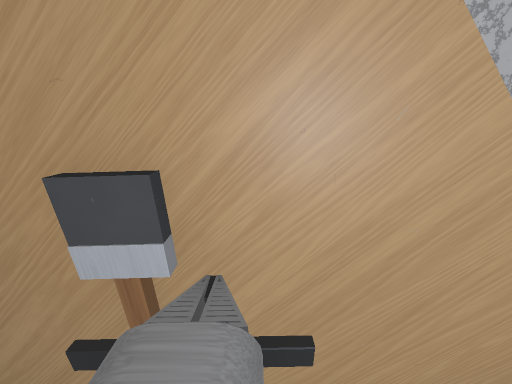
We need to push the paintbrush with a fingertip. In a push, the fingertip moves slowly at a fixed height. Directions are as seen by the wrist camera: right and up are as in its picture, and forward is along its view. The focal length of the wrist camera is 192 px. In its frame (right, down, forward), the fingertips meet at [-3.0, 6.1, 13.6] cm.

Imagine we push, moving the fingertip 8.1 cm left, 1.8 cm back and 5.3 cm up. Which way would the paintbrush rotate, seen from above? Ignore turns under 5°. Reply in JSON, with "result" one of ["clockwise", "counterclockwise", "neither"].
{"result": "counterclockwise"}

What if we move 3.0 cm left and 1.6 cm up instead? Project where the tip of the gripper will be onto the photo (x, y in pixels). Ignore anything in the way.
[171, 255]

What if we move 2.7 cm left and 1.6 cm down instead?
[175, 300]

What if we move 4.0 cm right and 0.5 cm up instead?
[269, 270]
